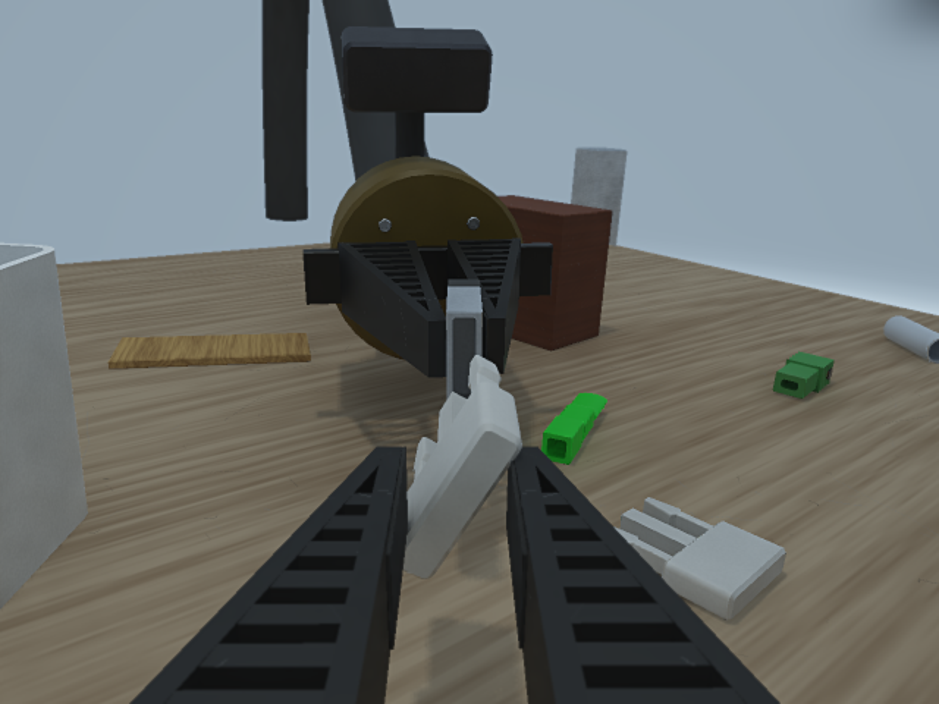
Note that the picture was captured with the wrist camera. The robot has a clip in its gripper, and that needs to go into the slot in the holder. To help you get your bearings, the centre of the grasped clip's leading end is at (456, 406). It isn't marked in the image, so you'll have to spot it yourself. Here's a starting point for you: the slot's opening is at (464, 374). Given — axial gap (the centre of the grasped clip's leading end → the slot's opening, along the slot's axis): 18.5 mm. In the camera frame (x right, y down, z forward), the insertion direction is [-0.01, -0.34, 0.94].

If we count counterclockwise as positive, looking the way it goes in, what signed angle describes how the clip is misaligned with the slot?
-30°

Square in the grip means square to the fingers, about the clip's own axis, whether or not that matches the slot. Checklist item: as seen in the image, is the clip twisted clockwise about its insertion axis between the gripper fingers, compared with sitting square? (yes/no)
Yes

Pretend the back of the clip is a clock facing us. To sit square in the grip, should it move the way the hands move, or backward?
It should move backward, 30°.

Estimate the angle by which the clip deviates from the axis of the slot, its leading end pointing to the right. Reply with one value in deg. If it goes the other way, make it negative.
0

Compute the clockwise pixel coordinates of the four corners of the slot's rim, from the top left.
(452, 317), (476, 317), (475, 428), (452, 428)

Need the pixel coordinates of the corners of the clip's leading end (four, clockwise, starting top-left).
(476, 353), (496, 365), (437, 456), (417, 445)

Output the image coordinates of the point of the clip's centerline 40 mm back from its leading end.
(455, 498)

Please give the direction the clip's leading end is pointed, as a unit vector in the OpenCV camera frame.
[-0.01, -0.34, 0.94]

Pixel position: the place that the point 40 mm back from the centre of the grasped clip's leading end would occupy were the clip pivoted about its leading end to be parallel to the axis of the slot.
(455, 498)

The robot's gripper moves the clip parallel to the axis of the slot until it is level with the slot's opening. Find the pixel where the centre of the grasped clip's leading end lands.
(456, 376)
